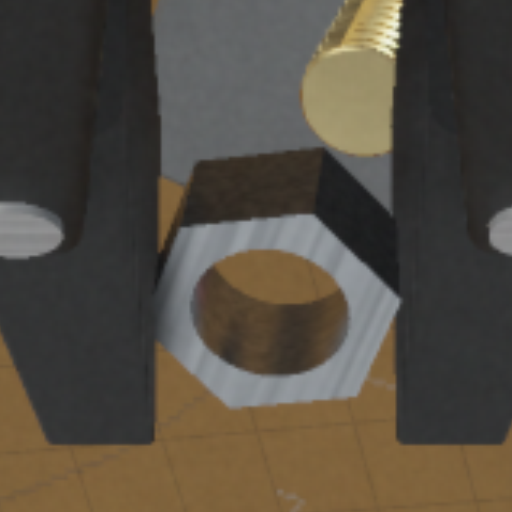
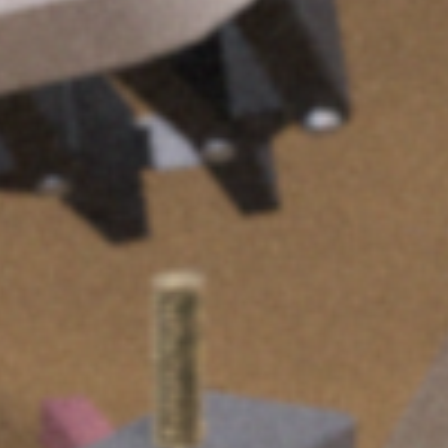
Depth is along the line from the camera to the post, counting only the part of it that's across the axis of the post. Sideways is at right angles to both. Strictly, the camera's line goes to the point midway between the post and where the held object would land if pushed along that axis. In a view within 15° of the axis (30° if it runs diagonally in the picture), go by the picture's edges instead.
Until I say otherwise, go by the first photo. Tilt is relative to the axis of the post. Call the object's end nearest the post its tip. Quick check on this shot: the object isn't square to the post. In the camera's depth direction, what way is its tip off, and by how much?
Toward the camera, 3°

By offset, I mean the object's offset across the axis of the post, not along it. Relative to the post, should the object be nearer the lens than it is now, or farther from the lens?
Nearer

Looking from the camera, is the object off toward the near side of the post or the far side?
Far side

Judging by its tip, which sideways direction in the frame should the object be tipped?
Right

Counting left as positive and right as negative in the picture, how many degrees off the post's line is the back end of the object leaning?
-10°
